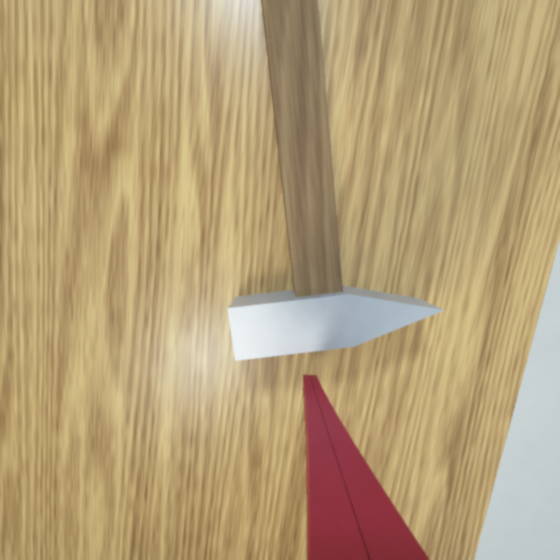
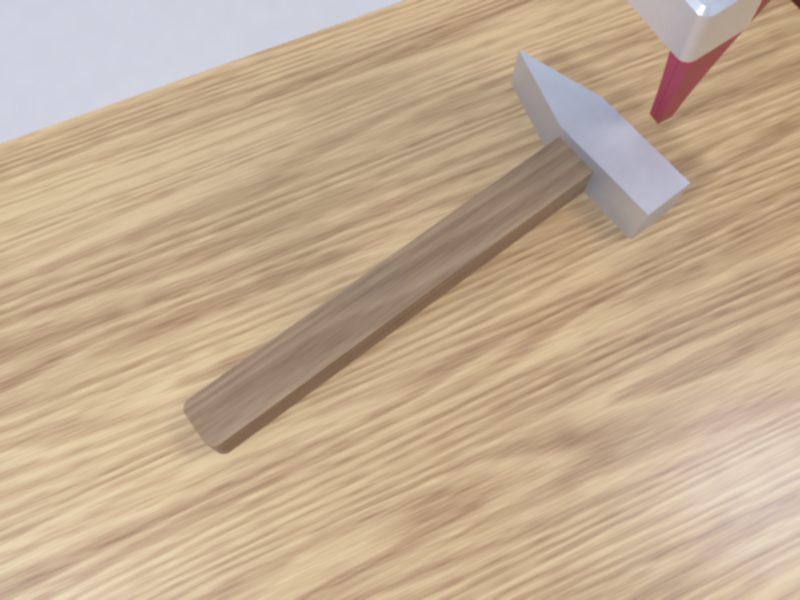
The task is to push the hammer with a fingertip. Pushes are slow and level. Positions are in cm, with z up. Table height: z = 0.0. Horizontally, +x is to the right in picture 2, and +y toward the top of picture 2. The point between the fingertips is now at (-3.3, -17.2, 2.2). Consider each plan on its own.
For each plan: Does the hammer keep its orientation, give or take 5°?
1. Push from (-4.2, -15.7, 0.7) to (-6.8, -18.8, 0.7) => Yes.
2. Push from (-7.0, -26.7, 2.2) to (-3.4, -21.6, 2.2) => No.
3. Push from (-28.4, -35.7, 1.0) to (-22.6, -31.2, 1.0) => Yes.
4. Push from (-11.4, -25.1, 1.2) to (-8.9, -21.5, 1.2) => No.
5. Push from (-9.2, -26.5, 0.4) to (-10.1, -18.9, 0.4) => No.
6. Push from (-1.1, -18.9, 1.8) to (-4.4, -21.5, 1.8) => No.
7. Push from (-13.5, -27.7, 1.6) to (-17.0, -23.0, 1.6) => No.
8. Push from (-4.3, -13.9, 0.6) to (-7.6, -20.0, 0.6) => Yes.
